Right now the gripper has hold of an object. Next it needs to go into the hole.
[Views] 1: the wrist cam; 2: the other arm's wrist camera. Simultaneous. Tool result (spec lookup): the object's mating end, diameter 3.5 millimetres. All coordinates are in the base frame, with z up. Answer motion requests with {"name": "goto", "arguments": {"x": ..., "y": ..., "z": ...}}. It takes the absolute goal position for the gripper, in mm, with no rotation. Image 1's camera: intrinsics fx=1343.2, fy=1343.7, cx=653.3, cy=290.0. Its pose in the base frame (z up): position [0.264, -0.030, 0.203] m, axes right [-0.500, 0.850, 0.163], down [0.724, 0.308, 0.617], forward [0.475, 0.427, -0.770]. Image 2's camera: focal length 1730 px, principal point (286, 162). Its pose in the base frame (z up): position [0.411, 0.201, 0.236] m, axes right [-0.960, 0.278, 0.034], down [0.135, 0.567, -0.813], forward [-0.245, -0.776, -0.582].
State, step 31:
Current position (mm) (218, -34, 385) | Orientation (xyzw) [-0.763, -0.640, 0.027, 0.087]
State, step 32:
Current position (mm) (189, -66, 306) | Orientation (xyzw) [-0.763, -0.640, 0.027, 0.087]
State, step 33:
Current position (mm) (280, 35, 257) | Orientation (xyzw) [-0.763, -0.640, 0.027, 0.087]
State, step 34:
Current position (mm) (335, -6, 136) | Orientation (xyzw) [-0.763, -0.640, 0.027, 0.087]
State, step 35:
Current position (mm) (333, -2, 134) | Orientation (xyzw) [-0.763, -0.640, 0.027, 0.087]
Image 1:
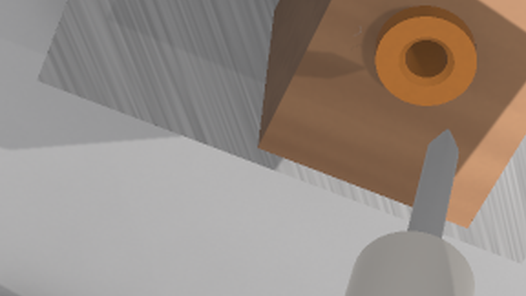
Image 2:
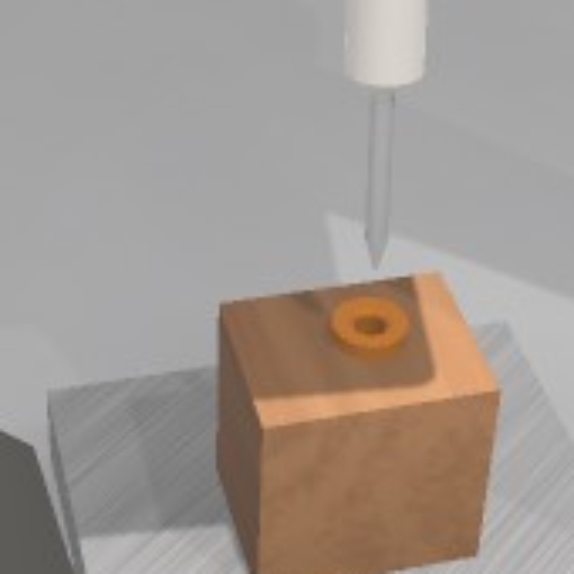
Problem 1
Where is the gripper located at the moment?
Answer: (333, -2, 134)
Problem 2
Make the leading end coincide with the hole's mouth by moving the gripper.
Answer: {"name": "goto", "arguments": {"x": 332, "y": -5, "z": 121}}
